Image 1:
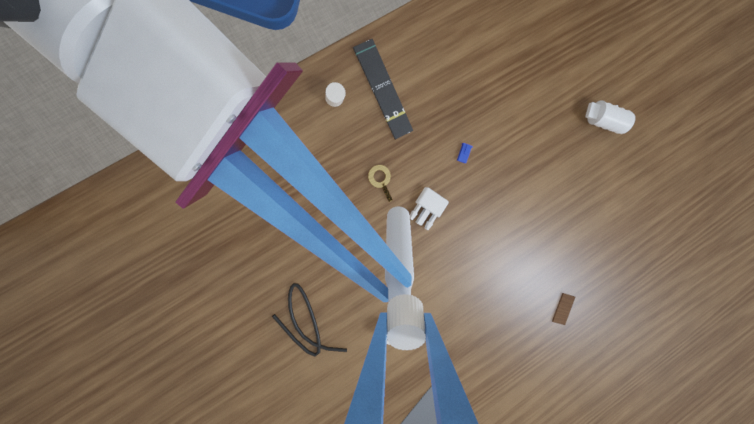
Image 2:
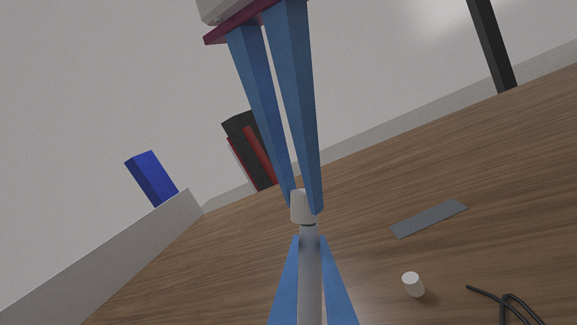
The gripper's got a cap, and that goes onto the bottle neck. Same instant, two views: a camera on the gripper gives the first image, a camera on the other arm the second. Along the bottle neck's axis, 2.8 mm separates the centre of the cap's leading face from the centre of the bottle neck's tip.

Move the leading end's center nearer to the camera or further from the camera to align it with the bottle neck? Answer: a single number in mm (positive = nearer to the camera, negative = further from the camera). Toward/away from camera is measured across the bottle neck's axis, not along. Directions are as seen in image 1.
-1.3
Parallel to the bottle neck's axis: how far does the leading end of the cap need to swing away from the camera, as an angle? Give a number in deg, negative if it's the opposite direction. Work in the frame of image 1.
0
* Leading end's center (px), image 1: x=405, y=307
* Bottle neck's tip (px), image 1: x=399, y=305
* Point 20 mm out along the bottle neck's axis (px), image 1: x=400, y=333
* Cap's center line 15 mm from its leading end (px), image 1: x=405, y=328
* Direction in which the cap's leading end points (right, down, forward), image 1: [0.05, -0.51, 0.86]
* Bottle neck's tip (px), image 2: x=308, y=223
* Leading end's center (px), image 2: x=304, y=219
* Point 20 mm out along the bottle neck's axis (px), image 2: x=308, y=196
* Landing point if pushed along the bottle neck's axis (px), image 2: x=304, y=223
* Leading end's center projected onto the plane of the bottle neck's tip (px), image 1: x=404, y=303
